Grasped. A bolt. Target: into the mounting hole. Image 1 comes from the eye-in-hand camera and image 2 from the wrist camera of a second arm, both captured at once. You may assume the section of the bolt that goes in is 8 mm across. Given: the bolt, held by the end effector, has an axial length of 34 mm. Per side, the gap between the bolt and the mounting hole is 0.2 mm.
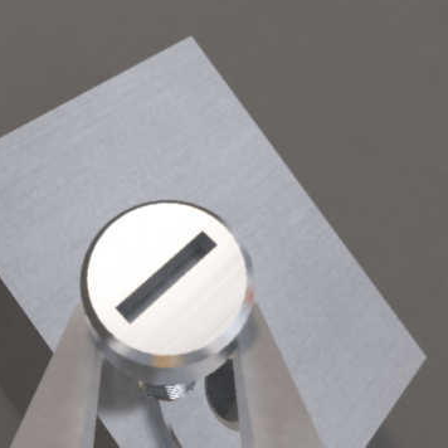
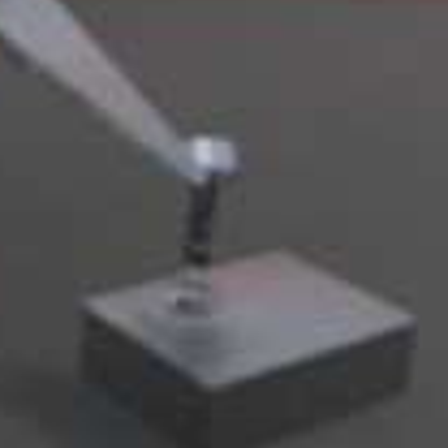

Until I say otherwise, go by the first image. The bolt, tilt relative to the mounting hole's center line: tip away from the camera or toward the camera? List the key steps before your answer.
Tip at (167, 370)
30 mm back along its center line: (167, 291)
If it were straight, that would be at (327, 312)
The difference has a component of 116.8 px toward the camera
At about 8.35 px/mm, that's 116.8 / 8.35 = 14.0 mm
Its back end leans asin(14.0 / 30) = 28° that way, so its tip points away from the camera
Answer: away

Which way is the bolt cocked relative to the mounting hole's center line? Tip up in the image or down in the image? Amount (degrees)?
down, 11°

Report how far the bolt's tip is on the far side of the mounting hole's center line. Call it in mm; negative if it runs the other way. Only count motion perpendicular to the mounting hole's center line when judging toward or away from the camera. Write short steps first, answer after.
The first image: tip at (167, 370), mounting hole at (238, 388)
The second image: tip at (196, 273), mounting hole at (188, 299)
Let g be the gap along the axis, d the offset away from the first image's camera, and s the offset downward in the first image
s ≈ -4.8 mm
In the first image it looks -8.0 mm out along the axis: 0.6 g + 0.8 d + 0.03 s = -8.0
In the second image it looks 6.8 mm out along the axis: 0.91 g - 0.4 d - 0.11 s = 6.8
Solving: g = 1.9 mm, d = -11.3 mm
Answer: -11.3
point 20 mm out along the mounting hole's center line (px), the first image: (340, 359)
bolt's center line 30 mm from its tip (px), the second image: (209, 160)
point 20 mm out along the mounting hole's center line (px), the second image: (192, 224)
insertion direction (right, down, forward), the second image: [-0.04, 0.91, 0.40]
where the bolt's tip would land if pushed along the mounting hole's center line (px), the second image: (195, 280)
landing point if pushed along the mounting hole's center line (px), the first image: (159, 373)

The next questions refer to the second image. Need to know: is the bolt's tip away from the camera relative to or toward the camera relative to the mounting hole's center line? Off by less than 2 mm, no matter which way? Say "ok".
away

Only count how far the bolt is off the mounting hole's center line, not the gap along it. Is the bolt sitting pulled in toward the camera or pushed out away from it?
Pushed out away from the camera, 12.1 mm.
